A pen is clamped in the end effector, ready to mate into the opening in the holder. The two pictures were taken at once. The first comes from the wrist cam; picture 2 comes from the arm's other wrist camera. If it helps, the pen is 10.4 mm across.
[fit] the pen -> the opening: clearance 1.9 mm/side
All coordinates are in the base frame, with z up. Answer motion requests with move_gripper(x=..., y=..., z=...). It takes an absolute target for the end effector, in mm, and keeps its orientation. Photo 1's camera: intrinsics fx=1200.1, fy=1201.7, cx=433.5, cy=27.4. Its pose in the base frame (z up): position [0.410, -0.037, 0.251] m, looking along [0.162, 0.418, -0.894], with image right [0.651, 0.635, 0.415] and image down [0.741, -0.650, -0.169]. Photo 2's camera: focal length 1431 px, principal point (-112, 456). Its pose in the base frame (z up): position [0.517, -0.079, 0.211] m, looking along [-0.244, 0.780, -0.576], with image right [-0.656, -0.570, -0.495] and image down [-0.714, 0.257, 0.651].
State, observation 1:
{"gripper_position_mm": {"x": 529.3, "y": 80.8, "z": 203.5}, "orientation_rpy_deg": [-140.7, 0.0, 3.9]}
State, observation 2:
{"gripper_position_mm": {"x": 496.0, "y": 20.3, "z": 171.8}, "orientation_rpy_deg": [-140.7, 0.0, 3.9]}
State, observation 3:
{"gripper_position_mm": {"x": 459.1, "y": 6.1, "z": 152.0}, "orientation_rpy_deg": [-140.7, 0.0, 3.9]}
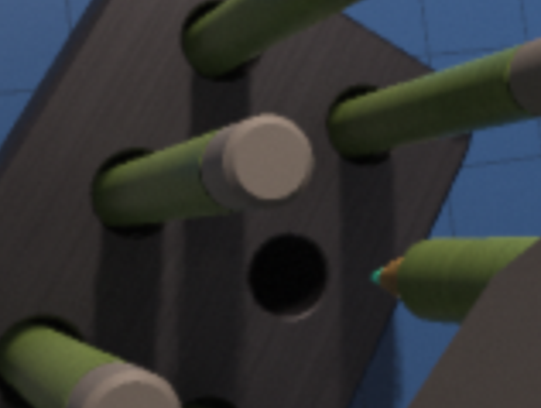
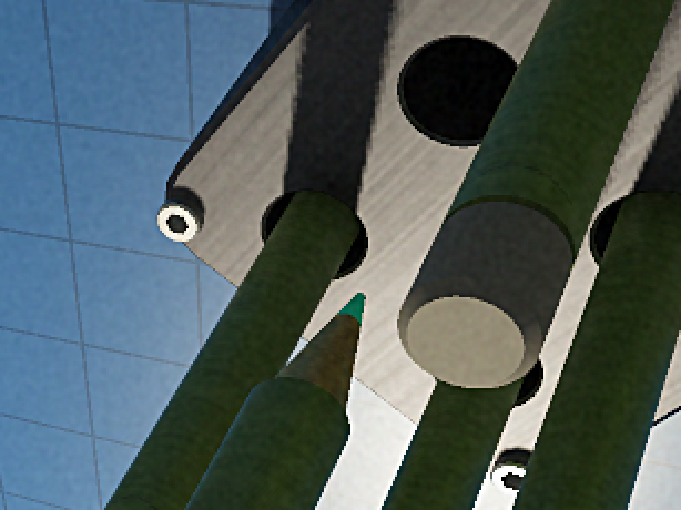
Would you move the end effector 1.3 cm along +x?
move_gripper(x=472.1, y=6.1, z=152.0)

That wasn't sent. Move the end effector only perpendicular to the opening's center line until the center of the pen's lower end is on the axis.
move_gripper(x=459.9, y=6.1, z=152.0)
